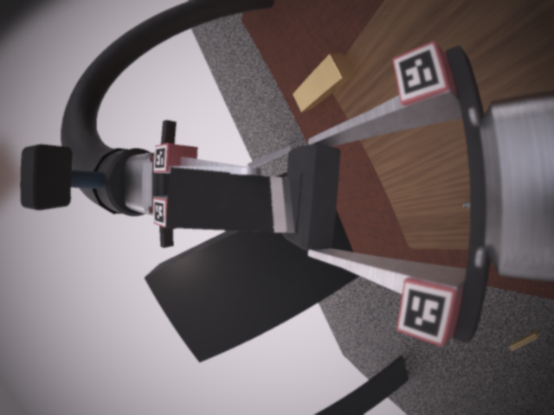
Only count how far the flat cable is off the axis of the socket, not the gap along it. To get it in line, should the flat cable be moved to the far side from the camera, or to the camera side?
To the camera side, 4 mm.
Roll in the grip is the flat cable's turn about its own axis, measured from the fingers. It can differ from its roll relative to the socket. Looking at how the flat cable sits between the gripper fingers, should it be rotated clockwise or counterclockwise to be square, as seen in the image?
Clockwise
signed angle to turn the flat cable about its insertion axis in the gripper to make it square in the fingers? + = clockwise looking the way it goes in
+27°
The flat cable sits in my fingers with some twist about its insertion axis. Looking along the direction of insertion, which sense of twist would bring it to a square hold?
Clockwise
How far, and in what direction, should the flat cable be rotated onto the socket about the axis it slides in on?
27 degrees clockwise
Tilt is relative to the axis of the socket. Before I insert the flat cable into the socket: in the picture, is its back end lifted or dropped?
Lifted
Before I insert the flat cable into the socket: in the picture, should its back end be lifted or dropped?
Dropped
